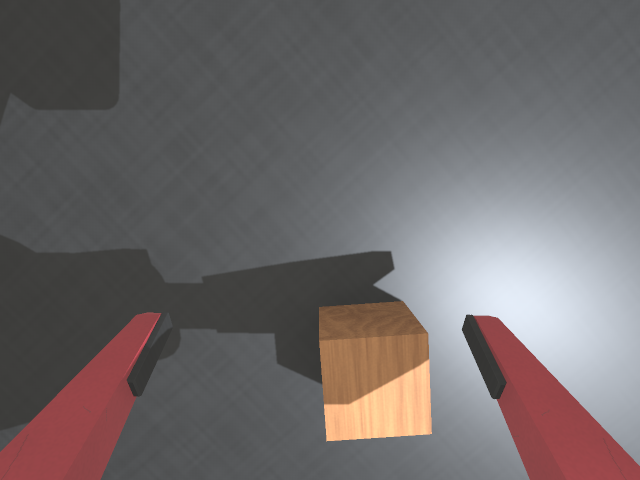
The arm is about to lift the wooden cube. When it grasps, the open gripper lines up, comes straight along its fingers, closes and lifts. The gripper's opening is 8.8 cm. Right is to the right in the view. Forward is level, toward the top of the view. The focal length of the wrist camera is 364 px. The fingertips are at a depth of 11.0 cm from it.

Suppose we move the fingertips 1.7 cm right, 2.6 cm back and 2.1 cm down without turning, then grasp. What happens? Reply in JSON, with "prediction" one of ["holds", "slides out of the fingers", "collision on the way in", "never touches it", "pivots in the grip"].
{"prediction": "holds"}

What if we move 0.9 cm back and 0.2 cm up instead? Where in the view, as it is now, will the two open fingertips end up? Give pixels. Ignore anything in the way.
(170, 351) and (464, 353)

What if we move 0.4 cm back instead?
(172, 331) and (462, 333)

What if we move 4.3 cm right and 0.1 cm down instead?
(315, 318) and (604, 320)

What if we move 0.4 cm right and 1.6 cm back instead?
(187, 370) and (473, 372)
